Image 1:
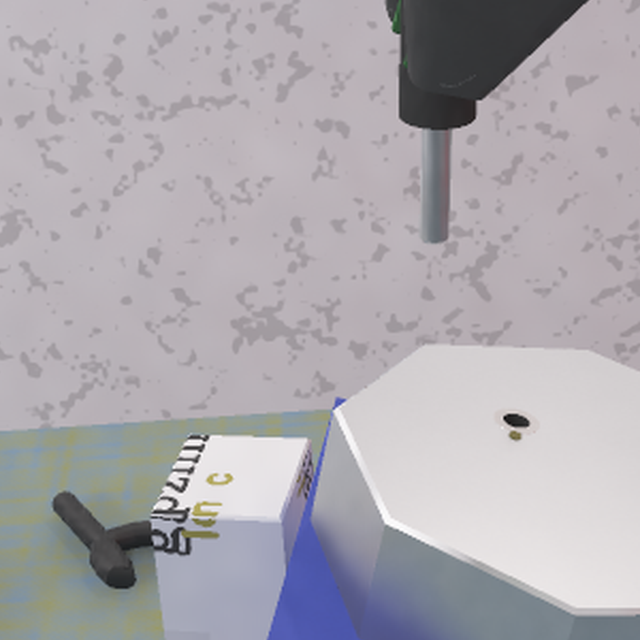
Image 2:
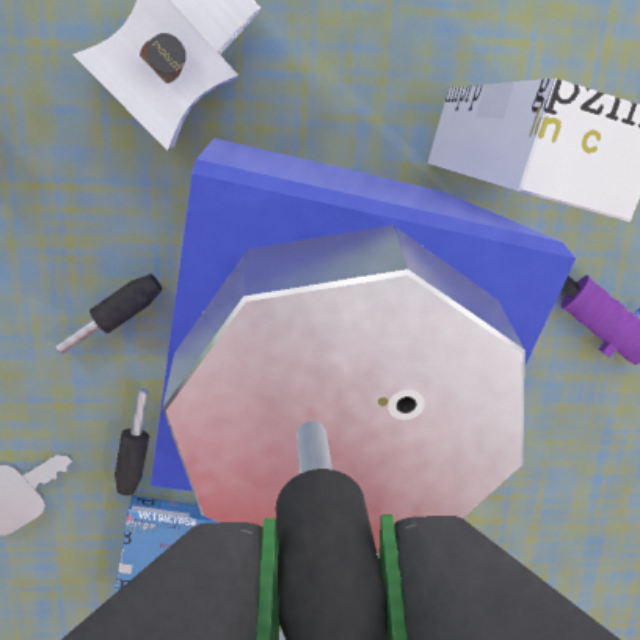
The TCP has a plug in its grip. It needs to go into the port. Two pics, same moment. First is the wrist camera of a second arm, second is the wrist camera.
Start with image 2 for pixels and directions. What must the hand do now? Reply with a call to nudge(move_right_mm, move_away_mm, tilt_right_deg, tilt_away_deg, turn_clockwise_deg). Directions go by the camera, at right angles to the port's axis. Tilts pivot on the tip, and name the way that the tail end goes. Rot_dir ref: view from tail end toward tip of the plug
nudge(16.0, 27.4, -3, 10, 0)
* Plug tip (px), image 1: [433, 240]
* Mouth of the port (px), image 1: [516, 421]
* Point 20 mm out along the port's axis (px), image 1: [546, 309]
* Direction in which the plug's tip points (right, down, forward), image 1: [0.01, 0.88, 0.47]
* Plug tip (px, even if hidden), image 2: [311, 432]
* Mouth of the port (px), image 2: [406, 404]
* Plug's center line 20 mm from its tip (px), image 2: [321, 517]
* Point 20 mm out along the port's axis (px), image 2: [422, 471]
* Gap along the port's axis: 38.6 mm
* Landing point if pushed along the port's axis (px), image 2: [302, 298]
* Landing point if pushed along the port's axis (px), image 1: [379, 477]

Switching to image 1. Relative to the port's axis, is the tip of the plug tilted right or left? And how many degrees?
10.2 degrees right
